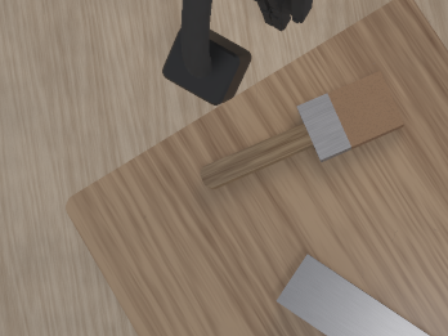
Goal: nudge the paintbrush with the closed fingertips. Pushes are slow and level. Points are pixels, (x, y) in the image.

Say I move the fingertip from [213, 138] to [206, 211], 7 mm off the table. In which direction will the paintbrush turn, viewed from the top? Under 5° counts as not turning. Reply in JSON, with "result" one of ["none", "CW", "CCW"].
{"result": "CCW"}
